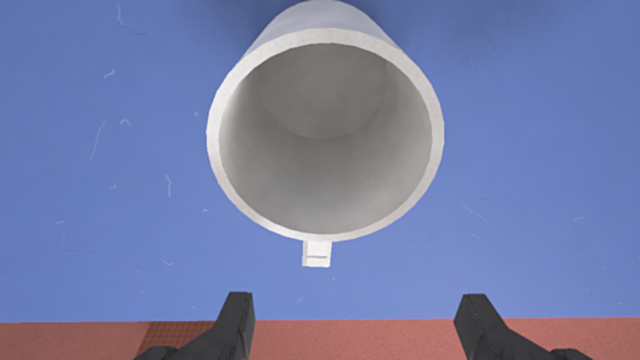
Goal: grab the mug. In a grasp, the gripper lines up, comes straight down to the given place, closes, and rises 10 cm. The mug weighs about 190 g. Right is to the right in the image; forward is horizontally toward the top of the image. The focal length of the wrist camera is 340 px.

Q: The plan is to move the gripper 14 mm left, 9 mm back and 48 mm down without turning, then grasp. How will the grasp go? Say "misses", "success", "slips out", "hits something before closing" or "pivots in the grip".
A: success

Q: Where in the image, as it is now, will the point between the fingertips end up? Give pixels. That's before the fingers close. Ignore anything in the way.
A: [316, 235]

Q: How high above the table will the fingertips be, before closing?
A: 53 mm

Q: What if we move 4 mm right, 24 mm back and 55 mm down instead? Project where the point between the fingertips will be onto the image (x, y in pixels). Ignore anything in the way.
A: [352, 247]

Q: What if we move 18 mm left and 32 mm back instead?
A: [307, 359]

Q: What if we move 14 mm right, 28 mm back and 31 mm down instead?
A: [375, 290]

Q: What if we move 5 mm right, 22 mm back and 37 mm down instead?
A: [355, 270]

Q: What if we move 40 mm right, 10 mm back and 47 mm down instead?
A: [429, 236]
